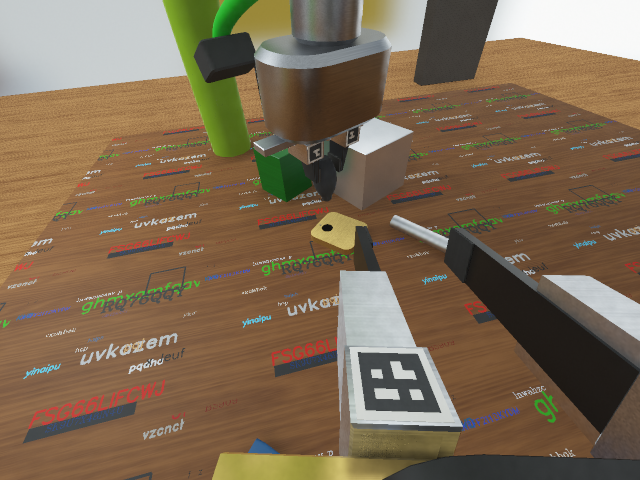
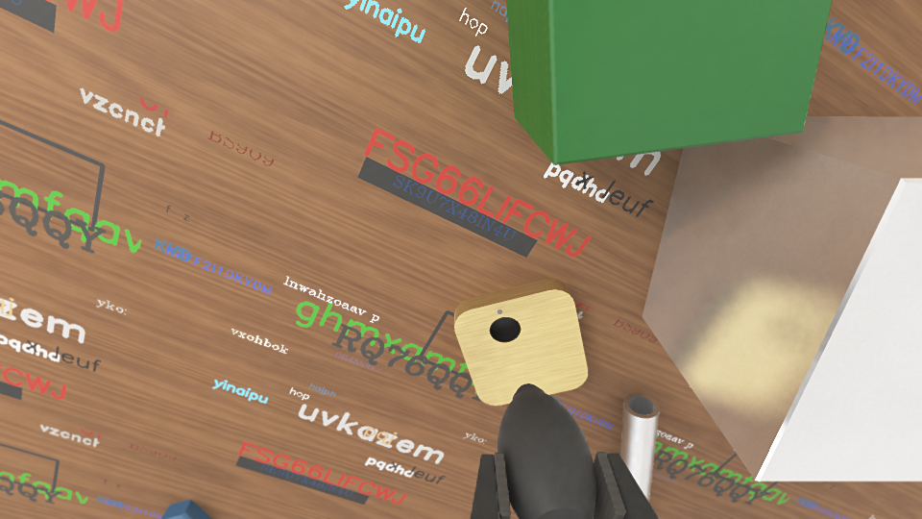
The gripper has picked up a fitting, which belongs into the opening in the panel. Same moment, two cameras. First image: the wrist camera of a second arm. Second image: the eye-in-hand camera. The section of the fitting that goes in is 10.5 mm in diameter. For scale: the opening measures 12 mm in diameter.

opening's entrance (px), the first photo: (327, 227)
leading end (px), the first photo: (327, 199)
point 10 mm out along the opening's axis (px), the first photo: (326, 220)
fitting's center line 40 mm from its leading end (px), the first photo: (322, 161)
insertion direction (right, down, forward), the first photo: [0.05, 0.71, 0.70]
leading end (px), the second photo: (527, 393)
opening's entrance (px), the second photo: (505, 329)
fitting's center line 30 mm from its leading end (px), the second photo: (547, 475)
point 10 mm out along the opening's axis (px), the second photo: (508, 346)
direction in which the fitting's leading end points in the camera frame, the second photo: [0.00, -0.35, 0.94]
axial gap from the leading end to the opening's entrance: 35 mm
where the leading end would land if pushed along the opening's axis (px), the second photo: (513, 325)
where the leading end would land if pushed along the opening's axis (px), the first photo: (328, 225)
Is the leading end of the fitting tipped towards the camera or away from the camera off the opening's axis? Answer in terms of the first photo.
towards
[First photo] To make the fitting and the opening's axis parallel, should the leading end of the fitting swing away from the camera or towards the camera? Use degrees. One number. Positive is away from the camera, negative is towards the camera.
4.4
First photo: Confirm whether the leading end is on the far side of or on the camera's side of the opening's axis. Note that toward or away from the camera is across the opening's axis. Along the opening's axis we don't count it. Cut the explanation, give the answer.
far side
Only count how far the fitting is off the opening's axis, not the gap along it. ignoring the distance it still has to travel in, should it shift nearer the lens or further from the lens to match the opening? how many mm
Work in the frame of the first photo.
nearer the lens, 3 mm
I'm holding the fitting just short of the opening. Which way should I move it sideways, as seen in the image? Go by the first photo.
Left.
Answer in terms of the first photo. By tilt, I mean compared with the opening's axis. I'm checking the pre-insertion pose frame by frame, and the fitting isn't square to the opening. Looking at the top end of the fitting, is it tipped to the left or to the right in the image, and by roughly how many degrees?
To the left, about 4.0°
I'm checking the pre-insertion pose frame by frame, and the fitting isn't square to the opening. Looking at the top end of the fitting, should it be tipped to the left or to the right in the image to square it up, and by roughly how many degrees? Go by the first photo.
To the right, about 4.0°
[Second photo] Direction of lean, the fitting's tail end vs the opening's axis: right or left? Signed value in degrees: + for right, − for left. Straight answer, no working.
1.0
